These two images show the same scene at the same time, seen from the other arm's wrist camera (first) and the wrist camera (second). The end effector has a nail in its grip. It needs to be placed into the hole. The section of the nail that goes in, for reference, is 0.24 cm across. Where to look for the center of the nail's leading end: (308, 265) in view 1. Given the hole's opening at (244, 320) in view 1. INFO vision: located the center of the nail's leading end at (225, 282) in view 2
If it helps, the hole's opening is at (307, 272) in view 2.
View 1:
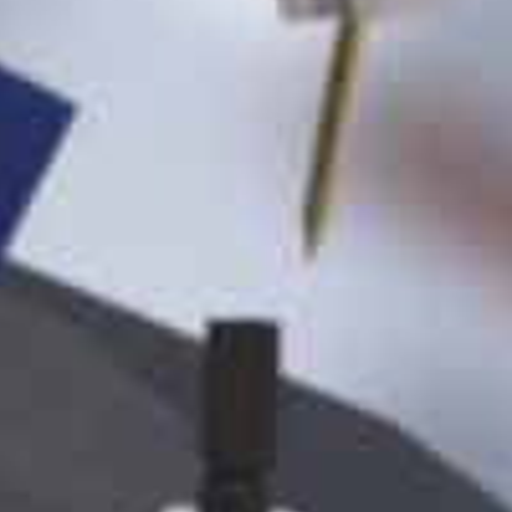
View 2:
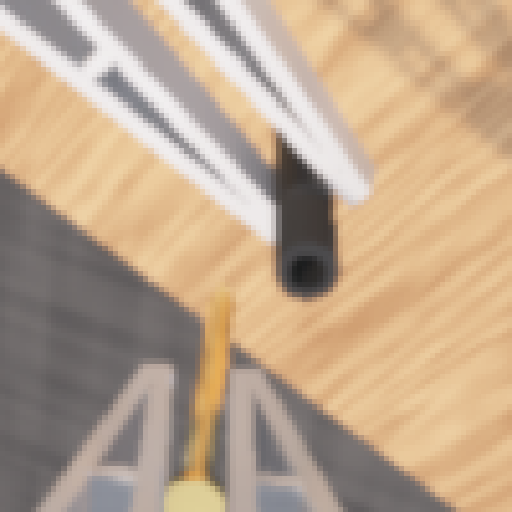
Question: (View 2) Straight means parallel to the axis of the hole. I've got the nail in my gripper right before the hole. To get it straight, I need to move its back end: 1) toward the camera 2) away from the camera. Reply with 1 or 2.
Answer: 1

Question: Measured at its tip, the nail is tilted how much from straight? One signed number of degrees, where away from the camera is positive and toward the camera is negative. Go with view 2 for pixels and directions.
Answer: -7.3°

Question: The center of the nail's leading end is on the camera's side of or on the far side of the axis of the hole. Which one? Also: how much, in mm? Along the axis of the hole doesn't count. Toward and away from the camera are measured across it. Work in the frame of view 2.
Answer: 2 mm to the camera's side

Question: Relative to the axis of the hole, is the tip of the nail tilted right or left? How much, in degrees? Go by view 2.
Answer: 3.6° right

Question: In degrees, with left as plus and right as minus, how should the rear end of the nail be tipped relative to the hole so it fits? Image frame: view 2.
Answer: -3.6°
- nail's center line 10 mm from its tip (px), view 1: (333, 129)
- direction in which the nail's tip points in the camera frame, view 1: [-0.17, 0.96, 0.20]
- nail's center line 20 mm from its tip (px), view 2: (205, 417)
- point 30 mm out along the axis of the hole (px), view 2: (314, 441)
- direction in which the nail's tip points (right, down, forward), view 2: [0.13, -0.64, 0.76]
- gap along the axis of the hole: 5 mm
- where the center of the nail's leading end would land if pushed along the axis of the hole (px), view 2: (226, 258)
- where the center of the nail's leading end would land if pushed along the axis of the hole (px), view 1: (304, 330)

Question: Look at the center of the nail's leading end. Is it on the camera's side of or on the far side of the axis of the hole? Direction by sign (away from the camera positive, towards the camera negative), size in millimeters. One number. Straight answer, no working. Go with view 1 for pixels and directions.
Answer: -6

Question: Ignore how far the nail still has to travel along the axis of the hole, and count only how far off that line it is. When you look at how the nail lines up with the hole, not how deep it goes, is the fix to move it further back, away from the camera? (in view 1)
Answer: Yes
